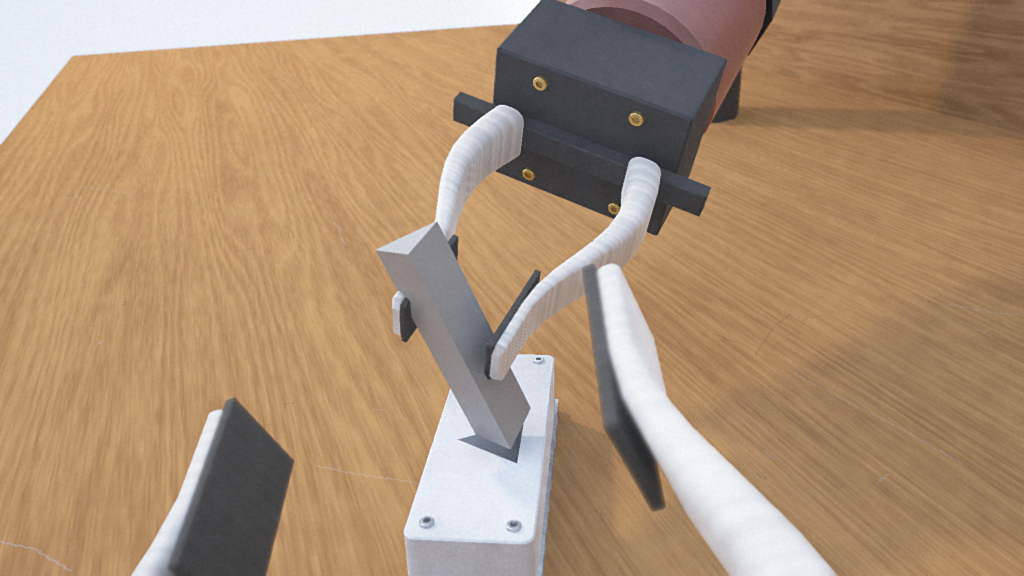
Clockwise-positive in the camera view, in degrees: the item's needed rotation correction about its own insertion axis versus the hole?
-15.5°
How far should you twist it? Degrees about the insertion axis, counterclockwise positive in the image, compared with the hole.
+15.5
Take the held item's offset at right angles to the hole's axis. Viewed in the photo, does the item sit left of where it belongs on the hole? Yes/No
No
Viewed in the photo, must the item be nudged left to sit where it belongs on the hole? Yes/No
Yes
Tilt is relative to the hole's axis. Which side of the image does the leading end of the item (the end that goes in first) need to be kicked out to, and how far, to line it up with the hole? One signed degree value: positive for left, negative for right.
21.9°
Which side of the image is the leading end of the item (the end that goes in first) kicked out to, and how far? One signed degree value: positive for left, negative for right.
-21.9°
